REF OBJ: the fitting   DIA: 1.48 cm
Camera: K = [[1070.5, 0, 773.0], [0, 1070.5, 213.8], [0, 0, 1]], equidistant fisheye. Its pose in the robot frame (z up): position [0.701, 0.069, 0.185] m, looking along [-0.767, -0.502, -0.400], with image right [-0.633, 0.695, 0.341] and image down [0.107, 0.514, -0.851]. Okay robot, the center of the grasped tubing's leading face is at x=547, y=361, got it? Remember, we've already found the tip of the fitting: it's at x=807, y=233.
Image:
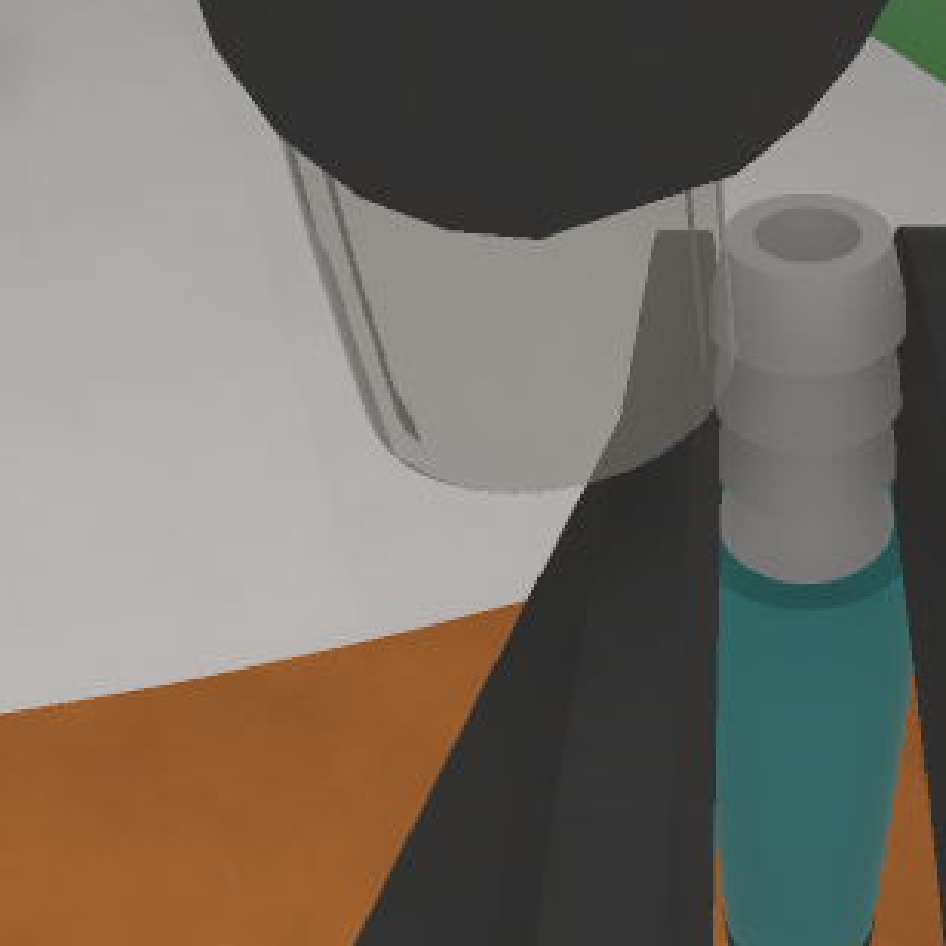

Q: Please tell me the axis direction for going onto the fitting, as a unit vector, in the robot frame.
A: [-0.30, 0.20, -0.93]
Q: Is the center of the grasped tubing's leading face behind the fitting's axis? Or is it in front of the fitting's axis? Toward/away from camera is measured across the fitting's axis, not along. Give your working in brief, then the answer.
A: Leading end at x=547, y=361, fitting at x=807, y=233
Gap along the axis ≈ 7.5 mm
Pushed straight on, it lands at x=567, y=474
Its miss has a component of 224.5 px toward the viewer
Scale that way ≈ 9.96 px/mm
Offset = 224.5 / 9.96 = 22.5 mm
Answer: in front
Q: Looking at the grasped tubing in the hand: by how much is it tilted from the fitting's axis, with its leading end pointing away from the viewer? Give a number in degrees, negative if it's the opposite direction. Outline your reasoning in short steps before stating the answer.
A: Leading end at x=547, y=361
10 mm back along its center line: x=510, y=178
If it were straight, that would be at x=518, y=175
The difference has a component of 2.3 px toward the viewer
At about 11.41 px/mm, that's 2.3 / 11.41 = 0.2 mm
Its rear end leans asin(0.2 / 10) = 1° that way, so its leading end points away from the viewer
Answer: 1
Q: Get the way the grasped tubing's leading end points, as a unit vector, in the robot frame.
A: [-0.34, 0.21, -0.92]
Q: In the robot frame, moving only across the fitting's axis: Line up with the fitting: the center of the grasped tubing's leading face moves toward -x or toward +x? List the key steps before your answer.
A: Move to the right ≈ 15.1 mm, along [-0.69, 0.63, 0.36]
Move away from the viewer ≈ 22.5 mm, along [-0.66, -0.75, 0.05]
x: 15.1 × -0.69 + 22.5 × -0.66 = -25.3 mm
Answer: -x
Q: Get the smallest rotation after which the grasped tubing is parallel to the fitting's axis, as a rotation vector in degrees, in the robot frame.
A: [0, -2, 0]
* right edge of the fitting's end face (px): x=890, y=228
